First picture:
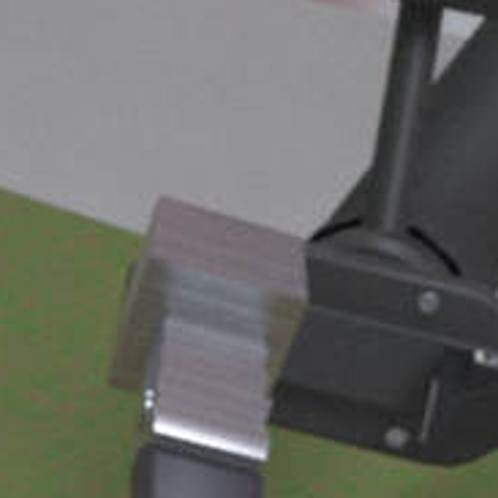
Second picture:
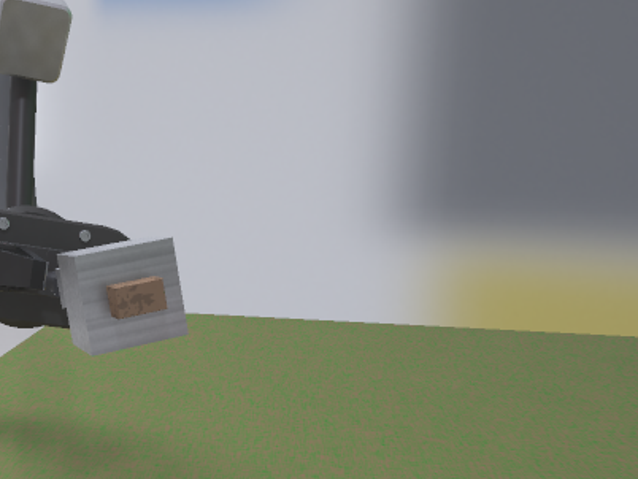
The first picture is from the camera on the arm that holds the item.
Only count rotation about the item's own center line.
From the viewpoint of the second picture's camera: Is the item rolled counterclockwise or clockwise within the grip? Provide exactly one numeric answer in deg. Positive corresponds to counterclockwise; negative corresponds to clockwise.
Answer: 19
